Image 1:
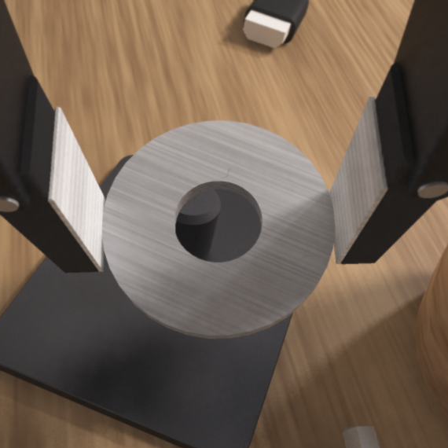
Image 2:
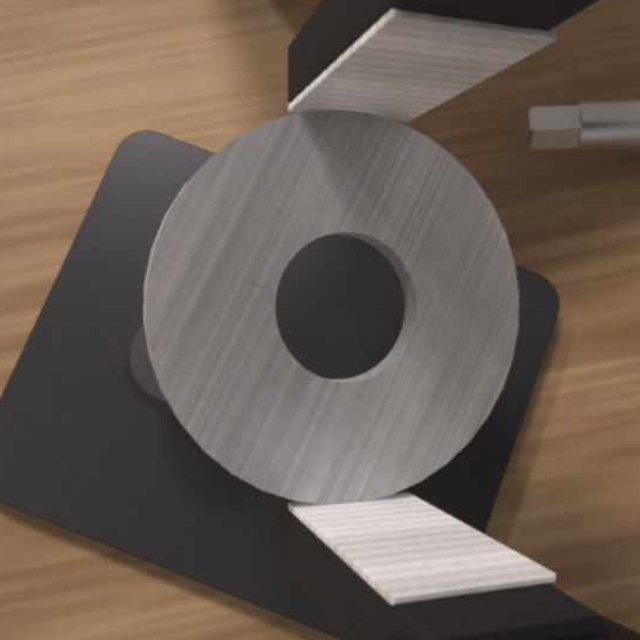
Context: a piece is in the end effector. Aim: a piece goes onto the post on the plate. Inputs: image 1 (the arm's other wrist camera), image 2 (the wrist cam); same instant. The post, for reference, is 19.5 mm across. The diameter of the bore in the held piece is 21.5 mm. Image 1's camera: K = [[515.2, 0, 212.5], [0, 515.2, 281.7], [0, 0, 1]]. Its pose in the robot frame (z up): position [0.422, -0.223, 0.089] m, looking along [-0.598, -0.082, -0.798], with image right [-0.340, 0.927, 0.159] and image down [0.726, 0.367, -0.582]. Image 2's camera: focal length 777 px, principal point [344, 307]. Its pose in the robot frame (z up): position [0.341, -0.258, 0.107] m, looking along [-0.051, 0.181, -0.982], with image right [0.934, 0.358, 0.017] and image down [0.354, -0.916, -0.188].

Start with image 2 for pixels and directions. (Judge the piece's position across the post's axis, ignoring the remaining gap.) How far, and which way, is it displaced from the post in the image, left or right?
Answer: 27 mm right
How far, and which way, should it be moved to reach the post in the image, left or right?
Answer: 27 mm left
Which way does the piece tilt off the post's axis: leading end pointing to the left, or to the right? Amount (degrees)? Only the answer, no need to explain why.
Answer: Left, 18°
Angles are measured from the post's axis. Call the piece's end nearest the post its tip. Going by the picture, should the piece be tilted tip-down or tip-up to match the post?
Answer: tip-down
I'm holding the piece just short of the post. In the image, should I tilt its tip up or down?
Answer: Down
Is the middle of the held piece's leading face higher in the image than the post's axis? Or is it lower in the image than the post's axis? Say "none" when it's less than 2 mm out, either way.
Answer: Higher
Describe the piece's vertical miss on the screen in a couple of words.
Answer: Too far up
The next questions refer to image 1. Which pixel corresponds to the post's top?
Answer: [190, 196]
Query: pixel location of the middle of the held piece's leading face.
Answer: [218, 227]
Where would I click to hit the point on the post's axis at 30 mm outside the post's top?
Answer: [205, 113]
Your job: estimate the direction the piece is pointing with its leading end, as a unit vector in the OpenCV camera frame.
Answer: [0.02, 0.30, 0.95]
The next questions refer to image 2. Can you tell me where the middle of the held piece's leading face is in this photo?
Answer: [338, 307]
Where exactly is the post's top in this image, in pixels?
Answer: [176, 355]
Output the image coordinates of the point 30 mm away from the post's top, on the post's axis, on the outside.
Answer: [131, 326]
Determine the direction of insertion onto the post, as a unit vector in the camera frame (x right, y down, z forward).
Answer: [-0.02, 0.19, 0.98]
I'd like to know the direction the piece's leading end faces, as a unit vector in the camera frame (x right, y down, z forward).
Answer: [-0.33, 0.00, 0.94]
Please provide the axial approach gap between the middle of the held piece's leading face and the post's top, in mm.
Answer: 17 mm
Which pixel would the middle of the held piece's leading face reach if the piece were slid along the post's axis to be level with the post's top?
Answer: [337, 325]
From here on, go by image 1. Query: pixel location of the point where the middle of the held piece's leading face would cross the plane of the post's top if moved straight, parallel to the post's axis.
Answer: [207, 268]
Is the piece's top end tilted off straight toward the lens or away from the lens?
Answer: Toward the lens, 20 degrees.
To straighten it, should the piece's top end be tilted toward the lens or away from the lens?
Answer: Away from the lens, 20 degrees.
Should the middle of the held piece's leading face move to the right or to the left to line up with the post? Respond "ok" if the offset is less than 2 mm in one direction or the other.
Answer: Left
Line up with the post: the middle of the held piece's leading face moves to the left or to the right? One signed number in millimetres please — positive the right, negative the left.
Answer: -9
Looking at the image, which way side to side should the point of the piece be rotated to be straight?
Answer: Left
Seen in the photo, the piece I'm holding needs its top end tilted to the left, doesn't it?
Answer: No
